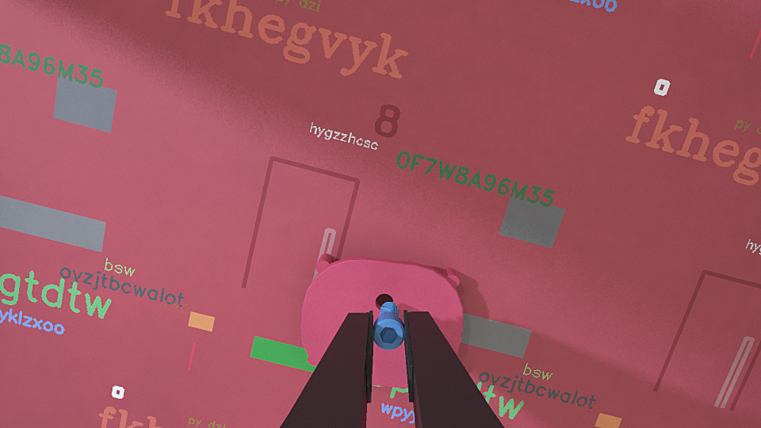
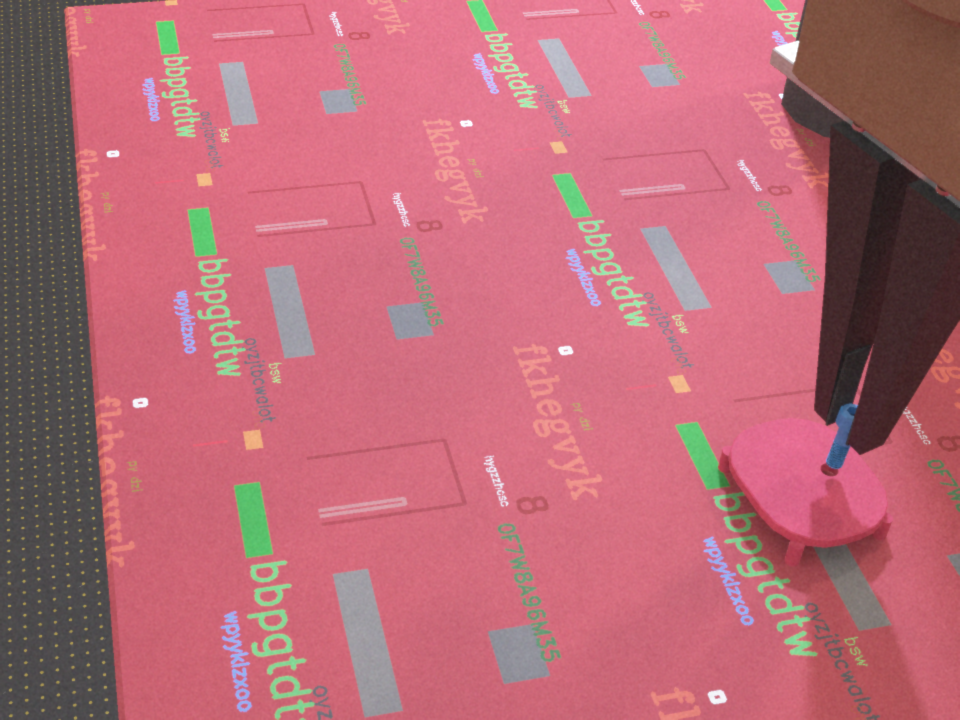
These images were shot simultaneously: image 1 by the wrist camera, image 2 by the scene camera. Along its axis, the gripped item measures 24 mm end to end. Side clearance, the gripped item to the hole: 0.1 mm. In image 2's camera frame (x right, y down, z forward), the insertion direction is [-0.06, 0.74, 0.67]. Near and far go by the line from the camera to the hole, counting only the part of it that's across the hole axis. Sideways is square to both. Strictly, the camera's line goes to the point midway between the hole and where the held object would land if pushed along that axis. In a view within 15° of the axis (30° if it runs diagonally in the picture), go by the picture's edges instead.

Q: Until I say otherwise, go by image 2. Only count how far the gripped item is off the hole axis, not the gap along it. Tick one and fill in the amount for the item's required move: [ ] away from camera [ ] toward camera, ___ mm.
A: Away from camera, 2 mm
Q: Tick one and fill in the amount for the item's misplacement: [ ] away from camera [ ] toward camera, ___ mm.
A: Toward camera, 2 mm
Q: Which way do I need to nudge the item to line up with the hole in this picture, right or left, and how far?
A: Left, 1 mm
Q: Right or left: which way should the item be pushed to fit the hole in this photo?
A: It should be pushed to the left.
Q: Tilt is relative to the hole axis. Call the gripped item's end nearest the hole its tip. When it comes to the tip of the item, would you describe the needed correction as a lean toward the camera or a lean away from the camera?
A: Away
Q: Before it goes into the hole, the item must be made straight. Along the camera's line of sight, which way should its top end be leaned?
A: Toward the camera
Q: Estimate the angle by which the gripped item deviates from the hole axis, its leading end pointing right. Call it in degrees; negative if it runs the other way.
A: -3
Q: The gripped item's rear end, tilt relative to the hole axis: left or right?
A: Right
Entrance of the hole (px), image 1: (384, 302)
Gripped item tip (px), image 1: (389, 310)
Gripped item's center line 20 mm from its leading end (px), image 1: (388, 330)
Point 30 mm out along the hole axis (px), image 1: (384, 342)
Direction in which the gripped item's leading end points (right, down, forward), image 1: [0.02, -0.11, 0.99]
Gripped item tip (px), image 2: (834, 463)
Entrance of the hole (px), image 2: (829, 469)
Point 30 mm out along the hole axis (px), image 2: (850, 407)
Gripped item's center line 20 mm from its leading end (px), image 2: (851, 419)
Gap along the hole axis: 5 mm
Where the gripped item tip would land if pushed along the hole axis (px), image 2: (830, 473)
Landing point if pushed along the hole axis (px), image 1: (389, 304)
